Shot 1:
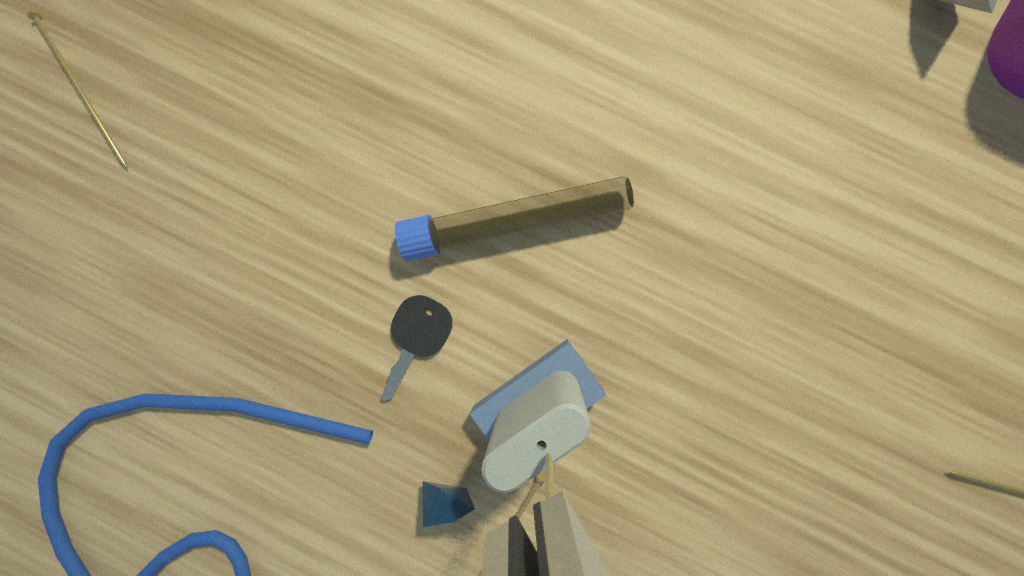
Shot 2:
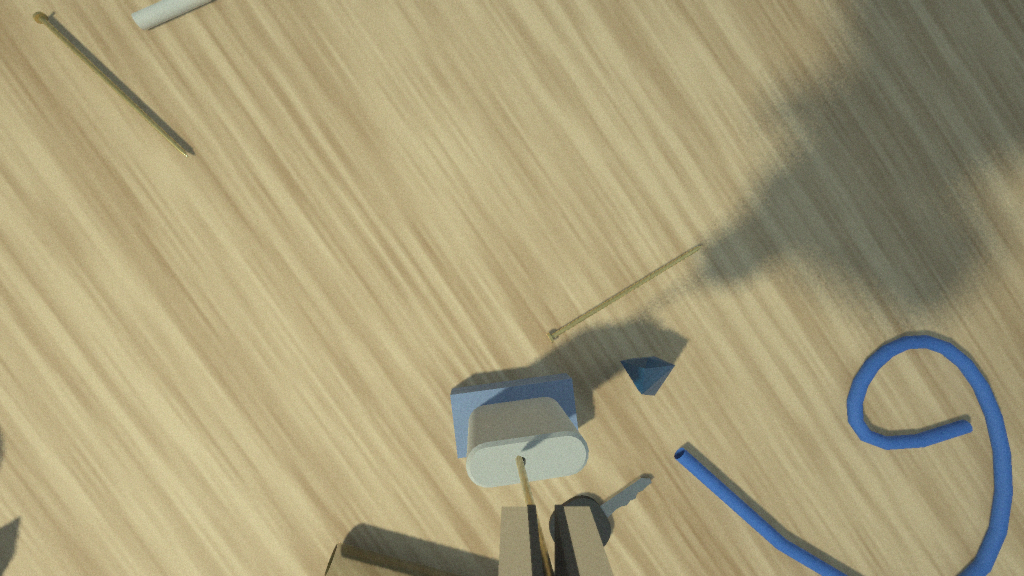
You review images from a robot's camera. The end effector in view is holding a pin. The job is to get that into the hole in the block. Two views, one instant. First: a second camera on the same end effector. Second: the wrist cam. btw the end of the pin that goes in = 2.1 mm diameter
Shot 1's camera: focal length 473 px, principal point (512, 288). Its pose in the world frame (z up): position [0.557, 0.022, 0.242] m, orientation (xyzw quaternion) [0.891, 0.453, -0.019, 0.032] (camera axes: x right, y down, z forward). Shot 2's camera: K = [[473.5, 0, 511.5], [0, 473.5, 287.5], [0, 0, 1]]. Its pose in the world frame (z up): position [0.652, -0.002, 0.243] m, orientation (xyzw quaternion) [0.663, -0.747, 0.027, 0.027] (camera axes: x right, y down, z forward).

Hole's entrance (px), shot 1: (541, 445)

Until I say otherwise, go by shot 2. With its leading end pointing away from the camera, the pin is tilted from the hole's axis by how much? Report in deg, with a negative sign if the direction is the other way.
0

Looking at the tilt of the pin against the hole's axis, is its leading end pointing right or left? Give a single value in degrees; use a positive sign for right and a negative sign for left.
0
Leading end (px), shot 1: (548, 452)
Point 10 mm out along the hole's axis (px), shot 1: (541, 458)
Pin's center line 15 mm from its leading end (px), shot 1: (549, 474)
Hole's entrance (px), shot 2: (521, 461)
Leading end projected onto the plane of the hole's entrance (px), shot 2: (517, 453)
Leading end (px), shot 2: (518, 455)
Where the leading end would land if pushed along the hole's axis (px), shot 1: (548, 450)

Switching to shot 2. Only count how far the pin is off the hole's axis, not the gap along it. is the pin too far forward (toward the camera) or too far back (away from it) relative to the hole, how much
too far forward, 3 mm

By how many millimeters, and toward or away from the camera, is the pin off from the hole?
3 mm toward the camera.
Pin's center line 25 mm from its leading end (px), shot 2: (527, 491)
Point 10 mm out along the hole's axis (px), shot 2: (524, 474)
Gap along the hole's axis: 2 mm
